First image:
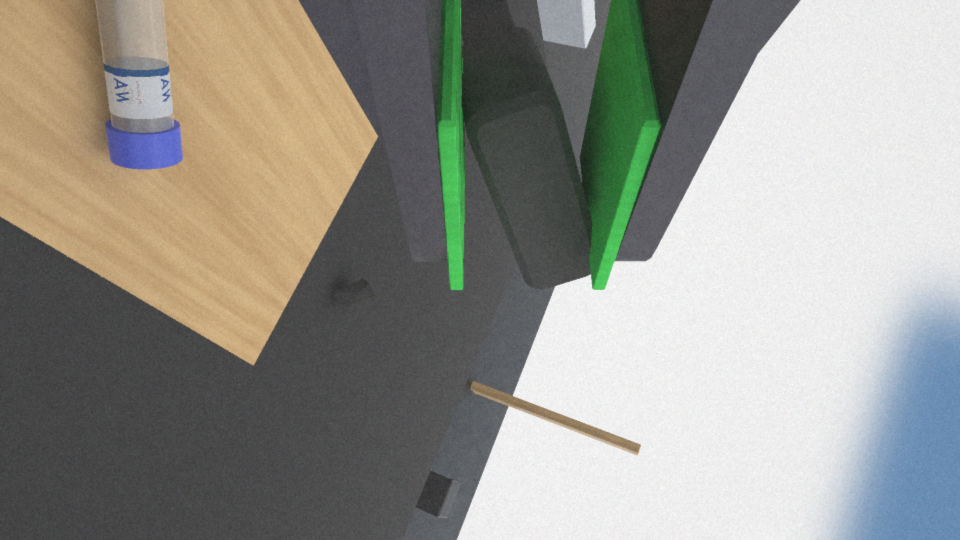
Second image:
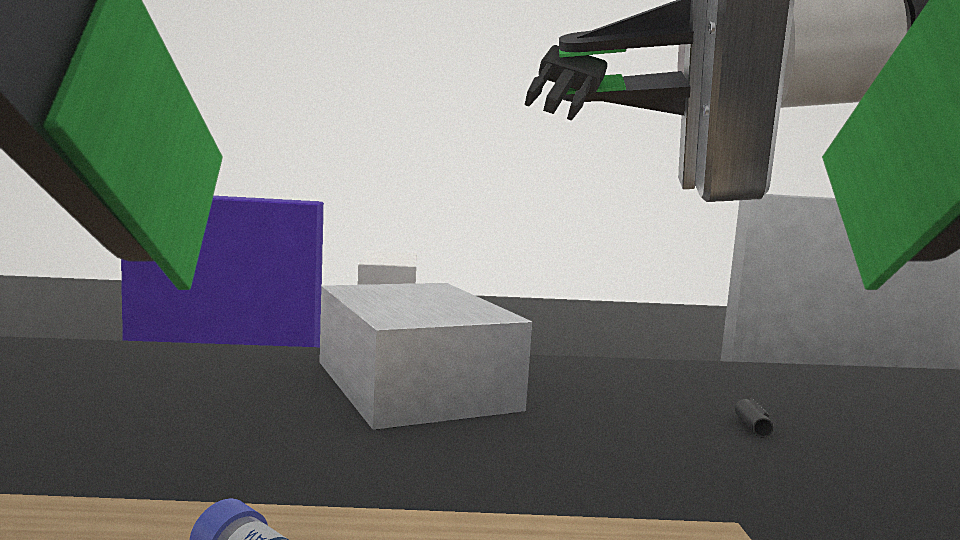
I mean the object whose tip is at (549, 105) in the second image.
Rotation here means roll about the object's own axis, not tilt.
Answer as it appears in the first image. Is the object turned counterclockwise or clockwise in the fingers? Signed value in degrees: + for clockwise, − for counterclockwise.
-18
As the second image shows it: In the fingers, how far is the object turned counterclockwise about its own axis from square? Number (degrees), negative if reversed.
-18
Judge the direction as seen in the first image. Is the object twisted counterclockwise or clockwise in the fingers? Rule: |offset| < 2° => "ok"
counterclockwise
